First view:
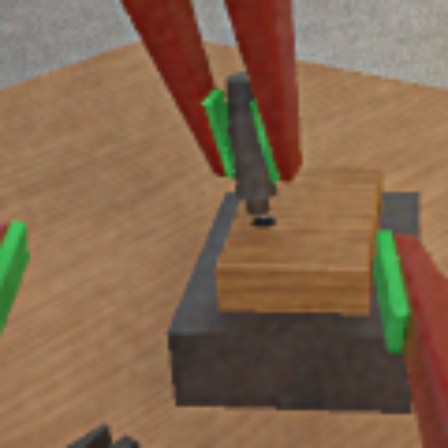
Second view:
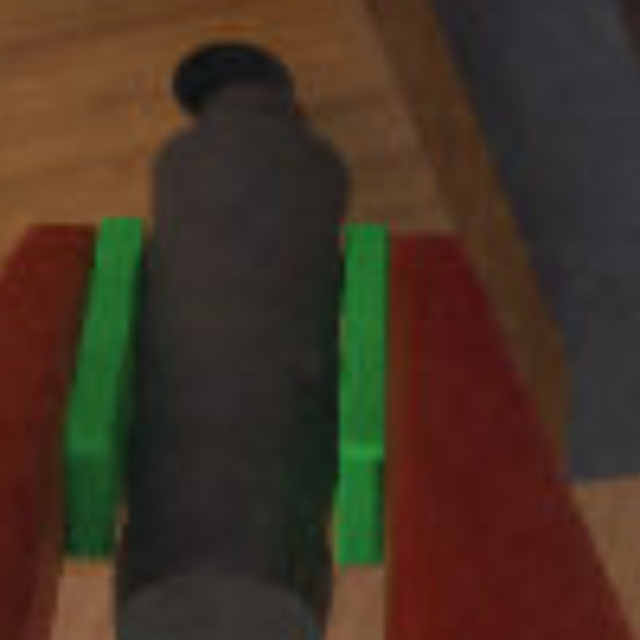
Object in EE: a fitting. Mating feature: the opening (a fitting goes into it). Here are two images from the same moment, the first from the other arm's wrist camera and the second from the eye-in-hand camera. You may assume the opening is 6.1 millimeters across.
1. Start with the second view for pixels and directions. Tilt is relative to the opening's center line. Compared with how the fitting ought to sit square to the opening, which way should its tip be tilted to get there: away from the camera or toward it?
Away from the camera
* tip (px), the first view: (258, 212)
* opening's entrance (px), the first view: (264, 222)
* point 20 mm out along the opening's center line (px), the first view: (259, 146)
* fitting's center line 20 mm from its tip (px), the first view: (251, 134)
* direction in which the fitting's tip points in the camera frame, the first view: [0.09, 0.92, 0.38]
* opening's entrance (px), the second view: (234, 89)
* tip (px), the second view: (254, 121)
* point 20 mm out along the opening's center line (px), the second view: (185, 347)
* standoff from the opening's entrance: 2.5 mm
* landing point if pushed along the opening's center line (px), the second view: (259, 91)
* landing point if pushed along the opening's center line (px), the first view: (259, 221)

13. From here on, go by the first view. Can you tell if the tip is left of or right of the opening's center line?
left

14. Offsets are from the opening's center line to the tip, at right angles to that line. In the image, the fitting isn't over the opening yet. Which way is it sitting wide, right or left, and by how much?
Left, 1.2 mm

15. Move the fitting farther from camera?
No

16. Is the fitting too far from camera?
Yes
